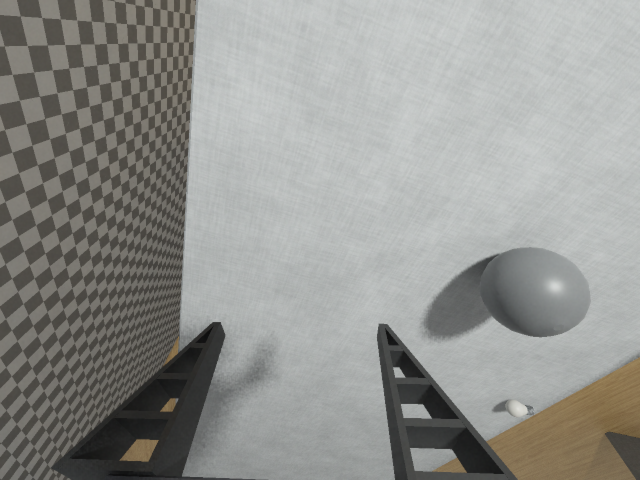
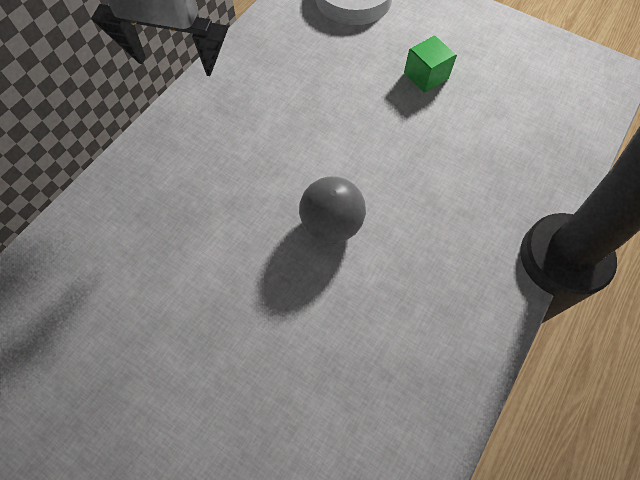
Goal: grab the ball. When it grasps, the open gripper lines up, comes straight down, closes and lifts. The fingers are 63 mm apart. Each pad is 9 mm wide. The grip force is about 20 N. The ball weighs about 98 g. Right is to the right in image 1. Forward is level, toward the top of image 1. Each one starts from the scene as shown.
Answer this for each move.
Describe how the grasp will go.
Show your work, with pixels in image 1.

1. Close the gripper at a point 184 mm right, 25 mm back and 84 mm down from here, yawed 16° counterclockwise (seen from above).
Open fingertips: (531, 266) and (636, 247)
Their height above the table: 39 mm
Way in: a finger hits the ball at (541, 284).
Answer: A finger hits the ball on the way in.

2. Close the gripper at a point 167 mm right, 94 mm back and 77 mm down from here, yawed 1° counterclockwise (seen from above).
Open fingertips: (479, 327) and (560, 328)
Their height above the table: 45 mm
Way in: clear.
The fingers overlap it by 10 mm from their tips.
They meet a corner or a slope.
That's too steep for friction to hold.
Answer: It slips out as the fingers close.
